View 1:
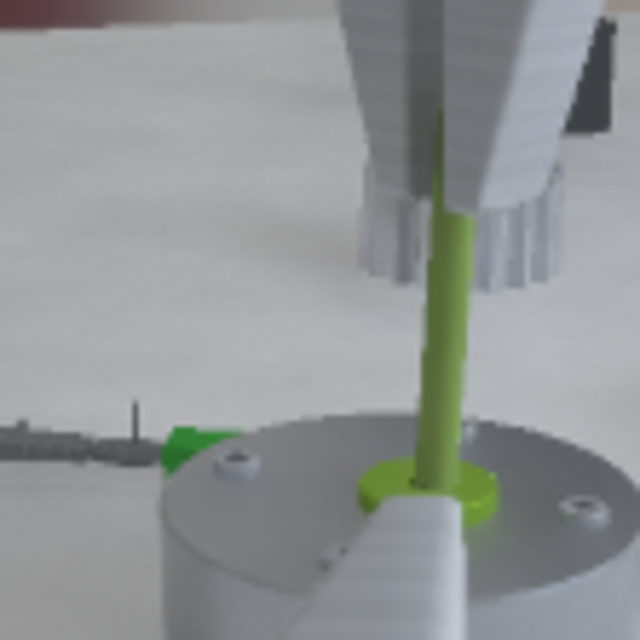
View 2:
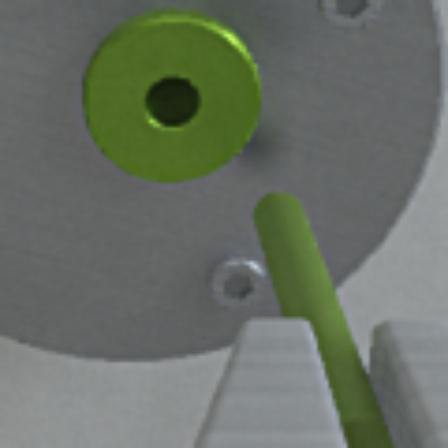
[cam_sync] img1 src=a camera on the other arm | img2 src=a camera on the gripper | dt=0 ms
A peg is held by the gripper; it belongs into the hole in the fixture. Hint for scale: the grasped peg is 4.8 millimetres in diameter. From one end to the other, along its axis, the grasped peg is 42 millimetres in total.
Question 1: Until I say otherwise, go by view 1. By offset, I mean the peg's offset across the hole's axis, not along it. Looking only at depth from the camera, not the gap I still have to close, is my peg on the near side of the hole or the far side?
It's on the near side.
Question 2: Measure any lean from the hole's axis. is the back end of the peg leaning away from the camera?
yes
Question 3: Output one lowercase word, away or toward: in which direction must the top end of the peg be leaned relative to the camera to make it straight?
toward
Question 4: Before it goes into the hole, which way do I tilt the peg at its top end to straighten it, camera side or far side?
Camera side
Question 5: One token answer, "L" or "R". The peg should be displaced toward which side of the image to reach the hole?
L
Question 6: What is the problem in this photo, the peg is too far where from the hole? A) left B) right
B
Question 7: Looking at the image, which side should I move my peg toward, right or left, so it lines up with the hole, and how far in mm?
Left, 0.8 mm
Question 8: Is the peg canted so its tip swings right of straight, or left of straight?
Left
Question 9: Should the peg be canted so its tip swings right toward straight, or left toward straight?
Right
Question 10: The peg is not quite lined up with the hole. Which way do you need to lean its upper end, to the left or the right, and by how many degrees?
To the left, 2°
